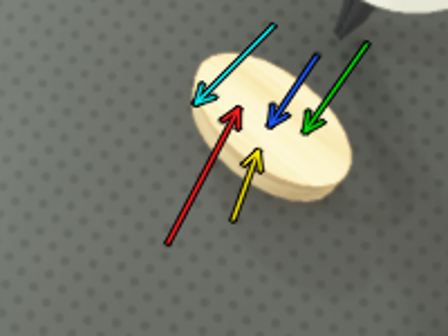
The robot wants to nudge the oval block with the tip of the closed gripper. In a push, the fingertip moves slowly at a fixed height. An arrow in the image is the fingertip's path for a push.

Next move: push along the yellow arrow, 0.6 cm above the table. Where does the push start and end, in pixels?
From (233, 220) to (258, 151)

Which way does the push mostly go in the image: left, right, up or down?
up

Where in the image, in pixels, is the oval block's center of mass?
(267, 128)

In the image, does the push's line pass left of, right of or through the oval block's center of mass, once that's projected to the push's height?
Through it

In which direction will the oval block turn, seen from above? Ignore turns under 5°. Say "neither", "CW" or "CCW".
neither
